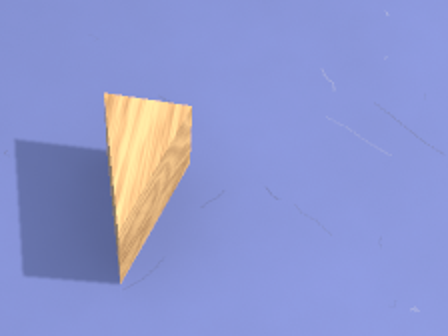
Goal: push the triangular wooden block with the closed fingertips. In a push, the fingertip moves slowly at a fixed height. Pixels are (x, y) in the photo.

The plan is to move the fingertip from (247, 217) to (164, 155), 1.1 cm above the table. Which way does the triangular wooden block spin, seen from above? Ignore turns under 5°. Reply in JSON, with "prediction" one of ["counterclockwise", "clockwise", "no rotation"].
{"prediction": "counterclockwise"}

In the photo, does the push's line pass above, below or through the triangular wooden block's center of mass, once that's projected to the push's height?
Above it

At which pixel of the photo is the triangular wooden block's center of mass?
(138, 170)

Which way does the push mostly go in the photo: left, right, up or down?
left
